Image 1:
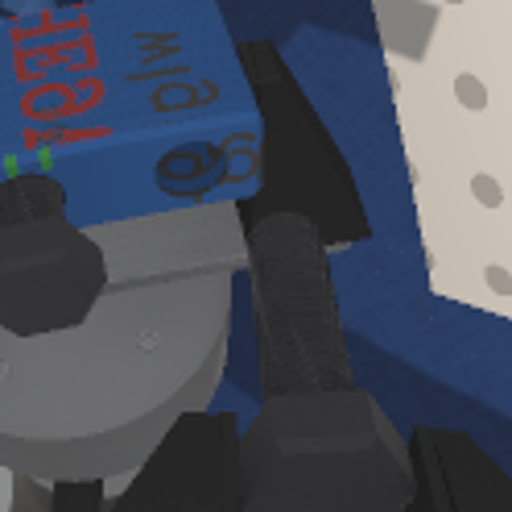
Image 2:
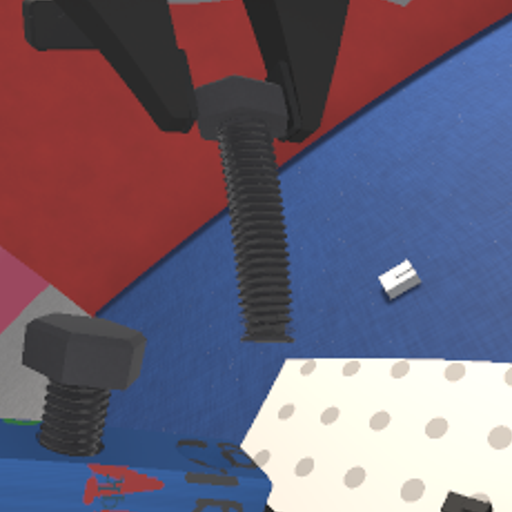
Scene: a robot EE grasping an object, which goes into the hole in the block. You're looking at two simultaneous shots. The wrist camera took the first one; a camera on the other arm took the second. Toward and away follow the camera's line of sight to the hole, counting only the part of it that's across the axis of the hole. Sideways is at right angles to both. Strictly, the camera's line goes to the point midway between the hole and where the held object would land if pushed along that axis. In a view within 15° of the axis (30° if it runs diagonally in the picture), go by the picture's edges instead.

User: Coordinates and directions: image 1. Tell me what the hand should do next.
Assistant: Tilt the object's tail end 6° right and 18° away from the camera, pivoting on its leading end. Move the object 11 mm left and 2 mm away from the camera. Then push it straight in.
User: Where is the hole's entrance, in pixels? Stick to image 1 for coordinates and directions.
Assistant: x=191, y=170
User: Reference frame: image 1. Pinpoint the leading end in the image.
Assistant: x=285, y=243
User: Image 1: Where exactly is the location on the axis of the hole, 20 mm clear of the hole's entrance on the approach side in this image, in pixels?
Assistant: x=216, y=254
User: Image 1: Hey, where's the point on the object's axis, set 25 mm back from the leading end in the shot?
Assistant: x=300, y=341
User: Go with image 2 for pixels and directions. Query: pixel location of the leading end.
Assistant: x=267, y=342
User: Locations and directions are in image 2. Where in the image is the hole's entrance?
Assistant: x=205, y=453
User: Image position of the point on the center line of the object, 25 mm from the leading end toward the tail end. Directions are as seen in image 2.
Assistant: x=257, y=221
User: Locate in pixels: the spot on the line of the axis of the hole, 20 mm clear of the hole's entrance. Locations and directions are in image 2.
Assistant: x=231, y=359
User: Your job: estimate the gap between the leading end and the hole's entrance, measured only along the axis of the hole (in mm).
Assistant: 24 mm
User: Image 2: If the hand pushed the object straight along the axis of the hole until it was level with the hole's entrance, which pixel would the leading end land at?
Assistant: x=236, y=448
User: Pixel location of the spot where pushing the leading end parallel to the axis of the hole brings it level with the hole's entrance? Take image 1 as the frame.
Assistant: x=248, y=141
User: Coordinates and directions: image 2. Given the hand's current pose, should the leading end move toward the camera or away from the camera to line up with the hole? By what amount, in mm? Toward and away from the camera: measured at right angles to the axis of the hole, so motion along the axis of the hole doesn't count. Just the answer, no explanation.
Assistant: toward, 9 mm
